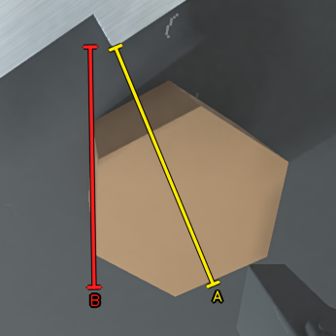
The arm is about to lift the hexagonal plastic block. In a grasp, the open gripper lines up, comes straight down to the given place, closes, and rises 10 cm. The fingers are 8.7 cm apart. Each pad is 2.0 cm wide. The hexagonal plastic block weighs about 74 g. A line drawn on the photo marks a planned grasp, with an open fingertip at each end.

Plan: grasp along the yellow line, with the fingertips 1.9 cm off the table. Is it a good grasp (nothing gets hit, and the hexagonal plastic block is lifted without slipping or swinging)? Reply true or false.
true
